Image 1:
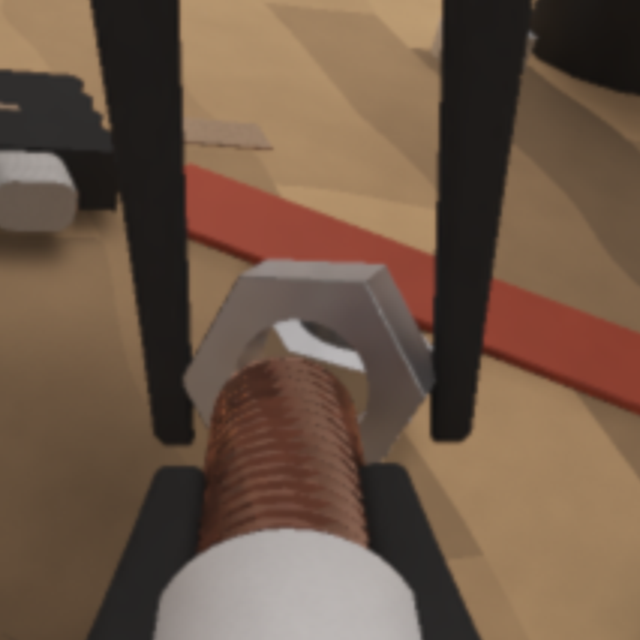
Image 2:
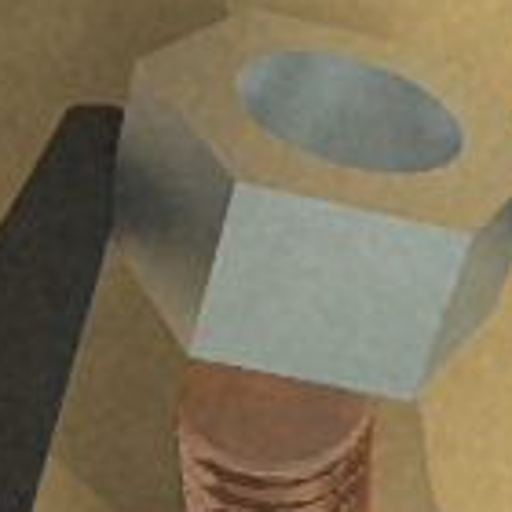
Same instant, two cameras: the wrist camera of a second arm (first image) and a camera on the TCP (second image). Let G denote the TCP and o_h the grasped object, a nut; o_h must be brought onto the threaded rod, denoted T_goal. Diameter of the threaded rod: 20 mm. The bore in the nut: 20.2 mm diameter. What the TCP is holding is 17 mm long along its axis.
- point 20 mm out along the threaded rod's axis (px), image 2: (272, 230)
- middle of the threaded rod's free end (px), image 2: (274, 389)
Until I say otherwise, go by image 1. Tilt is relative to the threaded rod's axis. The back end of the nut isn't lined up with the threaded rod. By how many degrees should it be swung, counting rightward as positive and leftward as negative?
-14°
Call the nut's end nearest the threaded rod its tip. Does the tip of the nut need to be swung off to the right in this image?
Yes.
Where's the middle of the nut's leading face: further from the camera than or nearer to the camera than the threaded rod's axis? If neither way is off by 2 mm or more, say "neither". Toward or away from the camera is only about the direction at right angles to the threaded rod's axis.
neither
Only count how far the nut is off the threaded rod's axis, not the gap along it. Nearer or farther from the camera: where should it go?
nearer
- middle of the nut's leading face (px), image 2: (300, 268)
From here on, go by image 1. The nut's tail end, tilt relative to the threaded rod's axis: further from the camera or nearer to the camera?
further
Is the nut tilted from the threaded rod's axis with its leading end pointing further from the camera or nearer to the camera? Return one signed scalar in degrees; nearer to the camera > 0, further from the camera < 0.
8
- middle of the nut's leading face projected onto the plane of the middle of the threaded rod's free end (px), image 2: (300, 381)
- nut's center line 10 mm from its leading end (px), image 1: (314, 373)
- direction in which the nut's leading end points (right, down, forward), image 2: [-0.25, 0.86, 0.45]
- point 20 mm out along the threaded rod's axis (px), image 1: (282, 368)
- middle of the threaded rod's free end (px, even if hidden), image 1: (283, 421)
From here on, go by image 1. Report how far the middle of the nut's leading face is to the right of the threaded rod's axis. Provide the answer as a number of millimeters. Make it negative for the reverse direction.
2.4
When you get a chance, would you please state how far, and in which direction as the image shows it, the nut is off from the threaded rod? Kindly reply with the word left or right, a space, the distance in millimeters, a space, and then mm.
right 2.4 mm
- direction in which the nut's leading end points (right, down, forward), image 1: [-0.25, 0.33, -0.91]
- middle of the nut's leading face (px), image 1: (299, 389)
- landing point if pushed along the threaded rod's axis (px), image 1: (301, 429)
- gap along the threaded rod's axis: 14.6 mm
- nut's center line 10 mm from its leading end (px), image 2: (328, 176)
